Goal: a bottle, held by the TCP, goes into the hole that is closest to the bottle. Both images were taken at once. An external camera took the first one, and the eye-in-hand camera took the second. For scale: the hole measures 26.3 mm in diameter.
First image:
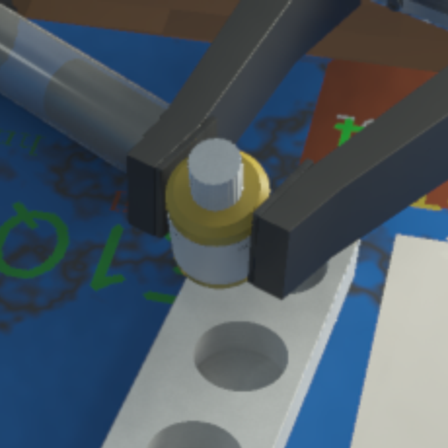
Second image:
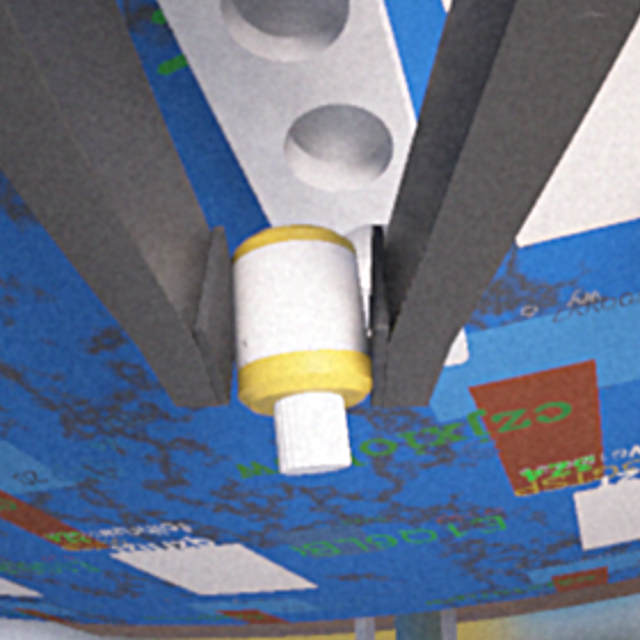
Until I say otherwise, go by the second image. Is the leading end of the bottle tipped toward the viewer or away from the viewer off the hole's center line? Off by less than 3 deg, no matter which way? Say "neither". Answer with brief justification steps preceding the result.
If it were straight, the bottle would be seen about 46° from end-on
It's seen about 63° from end-on
Its tail end leans 63 - 46 = 17° away from the viewer, so its leading end points toward the viewer
Answer: Toward
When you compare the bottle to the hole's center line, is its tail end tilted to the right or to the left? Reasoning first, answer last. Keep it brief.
Leading end at [292, 250]
30 mm back along its center line: [307, 398]
If it were straight, that would be at [283, 378]
The difference has a component of 23.5 px to the right
At about 5.72 px/mm, that's 23.5 / 5.72 = 4.1 mm
Its tail end leans asin(4.1 / 30) = 8° that way, so its leading end points to the left
Answer: Right
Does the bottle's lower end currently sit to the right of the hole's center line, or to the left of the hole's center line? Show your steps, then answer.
Leading end at [292, 250], hole at [338, 149]
Gap along the axis ≈ 34.7 mm
Pushed straight in, it lands at [301, 146]
Its miss has a component of 37.3 px to the left
Scale that way ≈ 4.23 px/mm
Offset = 37.3 / 4.23 = 8.8 mm
Answer: Left
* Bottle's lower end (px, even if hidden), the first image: [221, 249]
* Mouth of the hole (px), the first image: [240, 355]
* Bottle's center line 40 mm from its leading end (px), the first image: [215, 168]
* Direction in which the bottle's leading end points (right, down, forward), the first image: [0.15, 0.33, 0.93]
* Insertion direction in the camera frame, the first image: [0.06, 0.60, 0.79]
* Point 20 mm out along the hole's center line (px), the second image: [337, 204]
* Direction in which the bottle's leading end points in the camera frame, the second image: [-0.12, -0.94, 0.30]
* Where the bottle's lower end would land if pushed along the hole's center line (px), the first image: [216, 339]
